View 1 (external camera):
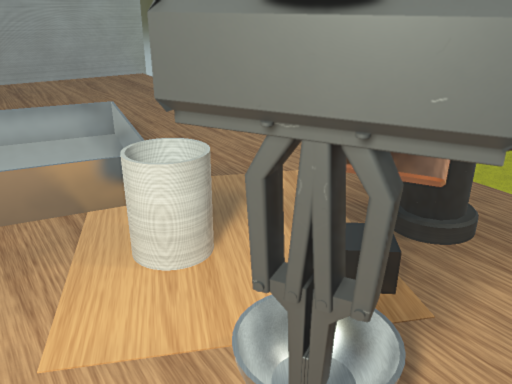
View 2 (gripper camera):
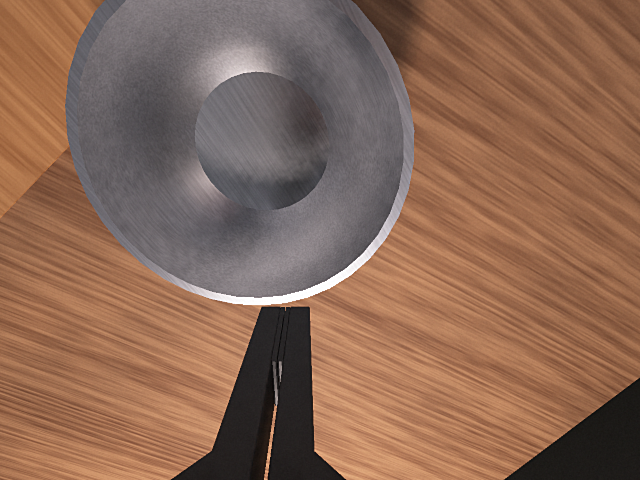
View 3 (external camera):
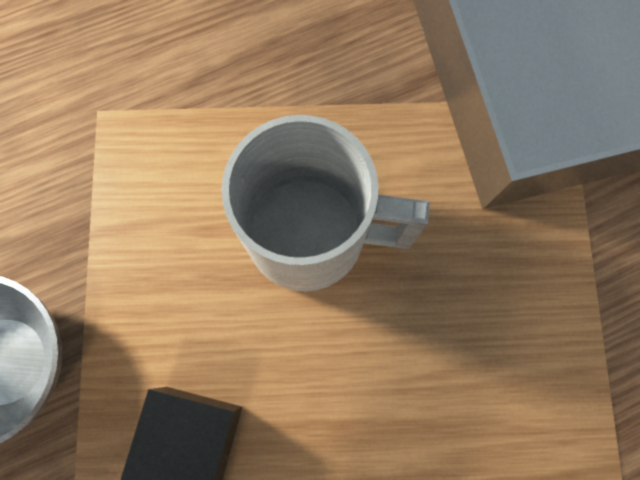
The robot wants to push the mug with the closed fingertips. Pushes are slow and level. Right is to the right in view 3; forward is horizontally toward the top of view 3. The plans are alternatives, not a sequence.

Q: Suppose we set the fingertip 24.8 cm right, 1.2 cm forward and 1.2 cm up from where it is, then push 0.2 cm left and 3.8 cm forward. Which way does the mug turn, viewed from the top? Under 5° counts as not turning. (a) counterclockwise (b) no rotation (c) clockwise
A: a

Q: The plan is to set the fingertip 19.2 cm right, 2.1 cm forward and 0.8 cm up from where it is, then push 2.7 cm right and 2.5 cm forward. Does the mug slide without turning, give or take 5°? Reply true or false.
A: true

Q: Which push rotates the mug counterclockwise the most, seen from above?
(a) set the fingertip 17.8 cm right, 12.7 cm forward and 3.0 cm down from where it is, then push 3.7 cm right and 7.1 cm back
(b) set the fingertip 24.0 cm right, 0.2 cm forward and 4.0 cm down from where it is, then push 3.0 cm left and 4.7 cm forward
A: (a)
